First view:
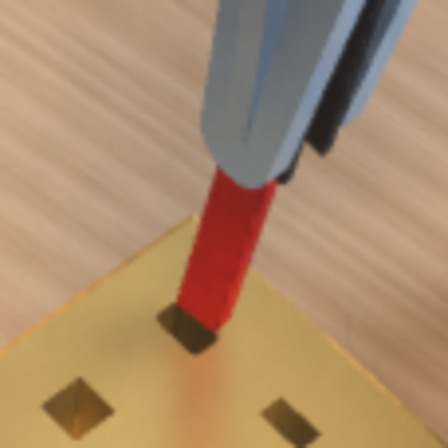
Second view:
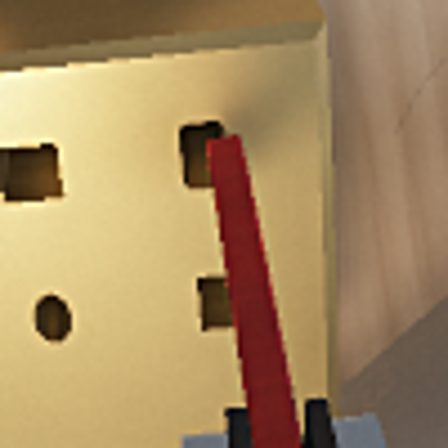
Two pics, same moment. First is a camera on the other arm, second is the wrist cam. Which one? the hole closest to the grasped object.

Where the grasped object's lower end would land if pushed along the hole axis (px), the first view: (201, 317)
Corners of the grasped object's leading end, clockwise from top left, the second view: (204, 140), (239, 132), (252, 185), (218, 193)
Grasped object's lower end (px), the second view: (228, 163)
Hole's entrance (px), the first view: (187, 327)
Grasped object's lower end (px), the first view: (203, 309)
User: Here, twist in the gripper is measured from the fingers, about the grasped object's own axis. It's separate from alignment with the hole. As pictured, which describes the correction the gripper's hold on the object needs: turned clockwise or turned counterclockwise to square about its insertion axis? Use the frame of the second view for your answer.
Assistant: It needs to be turned clockwise.
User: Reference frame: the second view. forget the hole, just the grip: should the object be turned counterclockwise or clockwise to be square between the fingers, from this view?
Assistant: clockwise
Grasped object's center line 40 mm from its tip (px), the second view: (272, 409)
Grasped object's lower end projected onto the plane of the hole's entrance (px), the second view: (226, 154)
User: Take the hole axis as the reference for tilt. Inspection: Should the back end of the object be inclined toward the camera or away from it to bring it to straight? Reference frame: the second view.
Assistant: The back end should be inclined 5° toward the camera.
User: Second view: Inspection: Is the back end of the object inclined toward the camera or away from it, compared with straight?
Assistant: The back end is inclined 5° away from the camera.
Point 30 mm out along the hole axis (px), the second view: (226, 302)
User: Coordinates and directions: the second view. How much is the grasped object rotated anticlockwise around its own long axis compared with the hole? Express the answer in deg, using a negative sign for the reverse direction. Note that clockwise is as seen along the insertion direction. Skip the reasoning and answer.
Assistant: +8
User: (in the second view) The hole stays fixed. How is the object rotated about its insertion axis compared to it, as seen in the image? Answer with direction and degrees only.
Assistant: counterclockwise 8 degrees
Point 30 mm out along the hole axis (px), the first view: (210, 194)
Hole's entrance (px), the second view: (203, 156)
